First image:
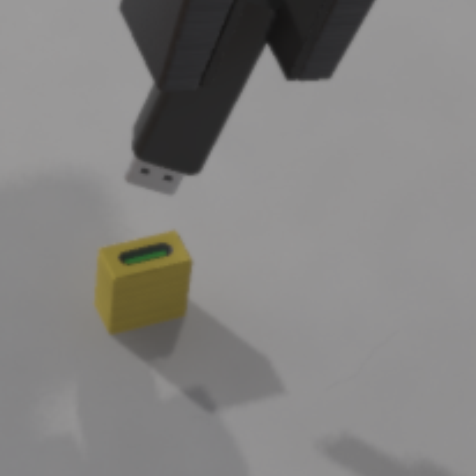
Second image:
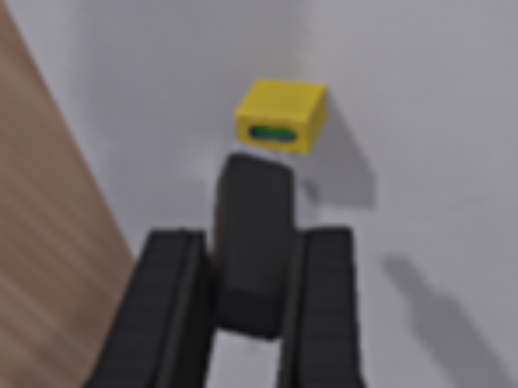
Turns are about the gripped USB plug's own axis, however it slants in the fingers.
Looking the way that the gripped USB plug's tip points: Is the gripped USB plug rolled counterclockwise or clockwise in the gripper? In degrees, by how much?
24 degrees clockwise
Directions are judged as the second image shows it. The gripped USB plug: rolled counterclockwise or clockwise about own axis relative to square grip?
clockwise
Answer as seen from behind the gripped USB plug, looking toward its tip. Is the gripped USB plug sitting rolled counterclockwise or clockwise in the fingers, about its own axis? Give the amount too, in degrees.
24 degrees clockwise
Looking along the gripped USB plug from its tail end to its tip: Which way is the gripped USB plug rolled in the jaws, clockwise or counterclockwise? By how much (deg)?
24 degrees clockwise
